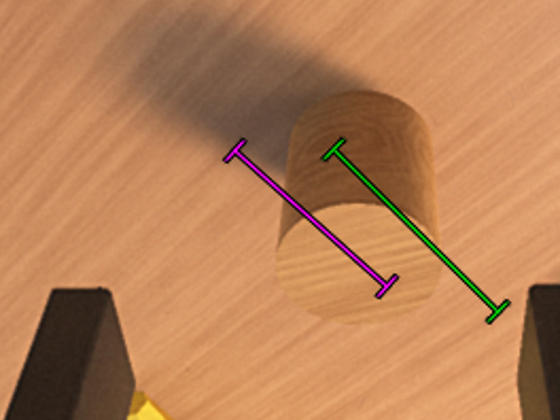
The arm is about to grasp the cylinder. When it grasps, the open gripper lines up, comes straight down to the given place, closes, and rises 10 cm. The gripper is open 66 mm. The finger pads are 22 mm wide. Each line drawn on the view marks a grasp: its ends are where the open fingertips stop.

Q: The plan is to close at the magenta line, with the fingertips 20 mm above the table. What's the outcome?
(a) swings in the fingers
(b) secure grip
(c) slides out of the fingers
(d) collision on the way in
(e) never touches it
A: b
